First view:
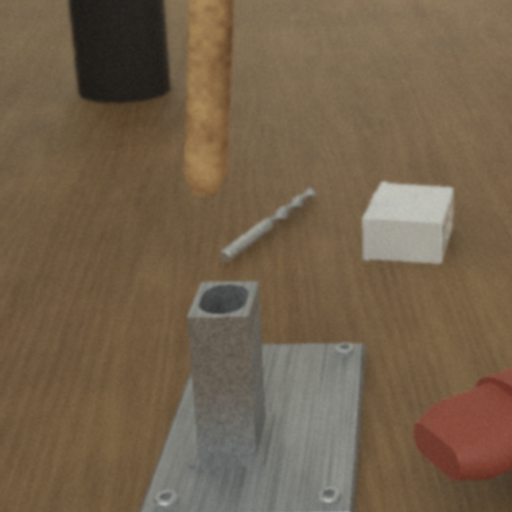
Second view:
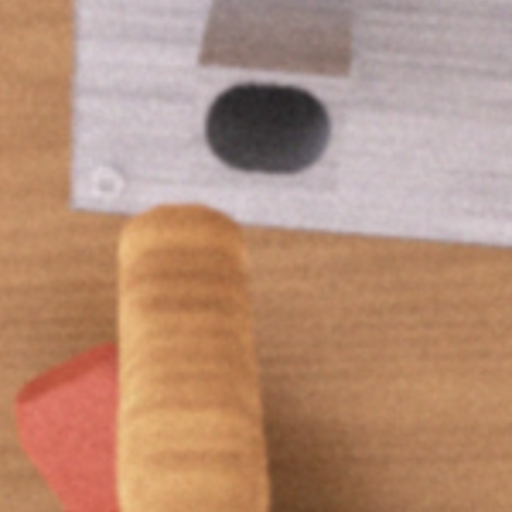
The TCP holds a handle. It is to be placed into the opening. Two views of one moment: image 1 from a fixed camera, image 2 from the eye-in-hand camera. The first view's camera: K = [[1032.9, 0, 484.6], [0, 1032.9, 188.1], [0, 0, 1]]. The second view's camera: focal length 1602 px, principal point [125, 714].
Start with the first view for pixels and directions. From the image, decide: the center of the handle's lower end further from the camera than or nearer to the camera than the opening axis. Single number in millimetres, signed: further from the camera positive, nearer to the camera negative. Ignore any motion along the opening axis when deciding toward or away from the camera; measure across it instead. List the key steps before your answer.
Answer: The first view: leading end at [205, 191], opening at [224, 298]
The second view: leading end at [180, 224], opening at [267, 129]
Let g be the gap along the axis, d the offset away from the first view's camera, and s the offset to the right in the first view
s ≈ -2.3 mm
In the first view it looks 22.1 mm out along the axis: 0.89 g + 0.45 d = 22.1
In the second view it looks -7.2 mm across the axis (right is positive): 0.97 d + 0.23 s = -7.2
Solving: g = 28.3 mm, d = -6.9 mm
Answer: -6.9
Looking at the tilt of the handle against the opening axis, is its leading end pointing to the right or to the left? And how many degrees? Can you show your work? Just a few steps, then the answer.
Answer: Leading end at [205, 191]
30 mm back along its center line: [210, 44]
If it were straight, that would be at [195, 47]
The difference has a component of 14.9 px to the right
At about 5.29 px/mm, that's 14.9 / 5.29 = 2.8 mm
Its rear end leans asin(2.8 / 30) = 5° that way, so its leading end points to the left
Answer: 5° left
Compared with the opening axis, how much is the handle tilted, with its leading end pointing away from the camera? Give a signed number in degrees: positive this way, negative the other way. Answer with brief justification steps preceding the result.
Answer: Leading end at [205, 191]
30 mm back along its center line: [210, 44]
If it were straight, that would be at [195, 47]
The difference has a component of 3.7 px further from the camera
At about 1.17 px/mm, that's 3.7 / 1.17 = 3.2 mm
Its rear end leans asin(3.2 / 30) = 6° that way, so its leading end points nearer to the camera
Answer: -6
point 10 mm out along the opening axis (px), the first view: [221, 257]
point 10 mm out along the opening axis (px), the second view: [262, 165]
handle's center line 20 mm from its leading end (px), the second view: [186, 337]
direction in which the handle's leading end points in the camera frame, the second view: [0.00, -0.72, 0.69]
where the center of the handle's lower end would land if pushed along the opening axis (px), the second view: [204, 115]
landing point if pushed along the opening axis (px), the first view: [214, 314]
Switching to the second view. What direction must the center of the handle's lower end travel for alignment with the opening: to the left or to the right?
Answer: right
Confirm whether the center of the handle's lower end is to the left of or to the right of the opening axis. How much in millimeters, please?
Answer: 7.2 mm left
